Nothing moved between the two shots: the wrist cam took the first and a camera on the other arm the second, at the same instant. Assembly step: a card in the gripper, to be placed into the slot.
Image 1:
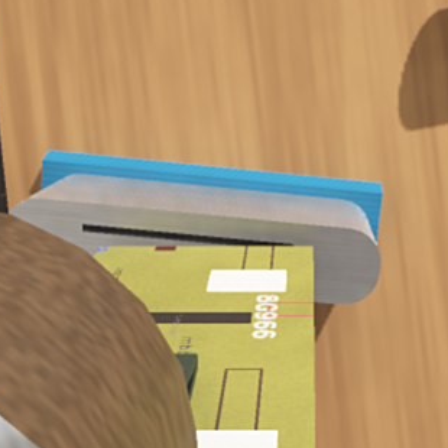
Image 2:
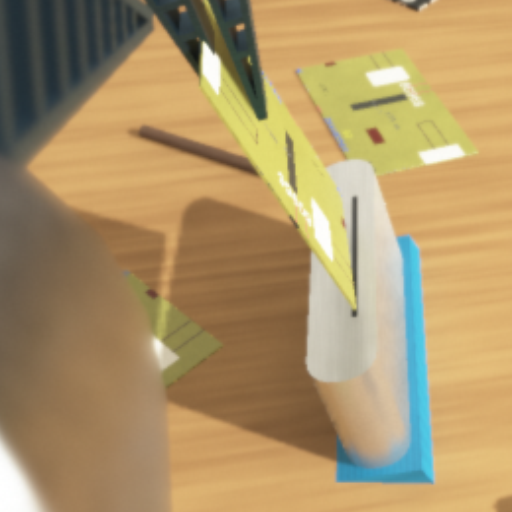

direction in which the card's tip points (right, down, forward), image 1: [-0.01, -0.46, 0.89]
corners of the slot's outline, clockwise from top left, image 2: (351, 197), (357, 196), (357, 315), (351, 316)
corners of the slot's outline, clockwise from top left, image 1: (83, 224), (292, 244), (291, 251), (83, 231)
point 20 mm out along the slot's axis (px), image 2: (337, 206)
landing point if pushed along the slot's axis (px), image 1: (209, 241)
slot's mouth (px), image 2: (354, 252)
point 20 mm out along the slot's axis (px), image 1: (177, 256)
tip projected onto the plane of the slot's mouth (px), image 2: (353, 265)
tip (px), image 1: (206, 247)
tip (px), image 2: (347, 248)
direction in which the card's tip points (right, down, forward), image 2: [0.45, 0.66, 0.60]
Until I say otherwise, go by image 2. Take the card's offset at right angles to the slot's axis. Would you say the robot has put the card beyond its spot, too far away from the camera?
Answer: No
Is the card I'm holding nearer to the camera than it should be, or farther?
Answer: It's nearer than it should be.
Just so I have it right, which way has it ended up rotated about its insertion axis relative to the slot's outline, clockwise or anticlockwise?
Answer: Anticlockwise
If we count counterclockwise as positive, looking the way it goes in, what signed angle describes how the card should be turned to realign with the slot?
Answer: -6°
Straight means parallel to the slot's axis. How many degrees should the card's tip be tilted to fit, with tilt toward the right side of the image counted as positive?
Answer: -10°
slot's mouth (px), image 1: (188, 237)
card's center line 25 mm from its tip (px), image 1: (194, 292)
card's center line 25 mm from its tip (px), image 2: (310, 192)
